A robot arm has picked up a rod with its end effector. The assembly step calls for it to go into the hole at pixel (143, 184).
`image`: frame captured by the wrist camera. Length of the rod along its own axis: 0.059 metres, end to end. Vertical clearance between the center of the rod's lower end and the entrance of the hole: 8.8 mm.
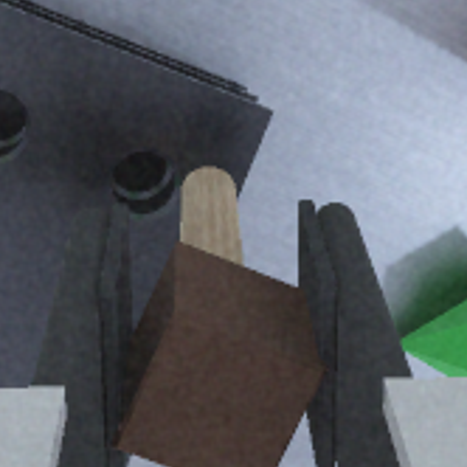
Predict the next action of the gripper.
Swing the rod's tail end 6° to the right and 9° toward the top of the picture, pivoting on its tip. Move the rod 10 mm to the left. Then push it straight in.

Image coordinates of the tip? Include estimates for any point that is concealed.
[208, 192]

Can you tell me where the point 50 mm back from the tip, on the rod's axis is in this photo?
[216, 362]

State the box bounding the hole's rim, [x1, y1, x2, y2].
[111, 152, 175, 215]

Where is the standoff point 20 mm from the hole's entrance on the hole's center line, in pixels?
[152, 215]

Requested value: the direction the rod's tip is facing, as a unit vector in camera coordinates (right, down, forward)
[-0.02, -0.25, 0.97]

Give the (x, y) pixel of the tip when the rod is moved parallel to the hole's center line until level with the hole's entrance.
[202, 179]

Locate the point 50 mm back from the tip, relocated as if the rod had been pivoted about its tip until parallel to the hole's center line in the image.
[262, 297]
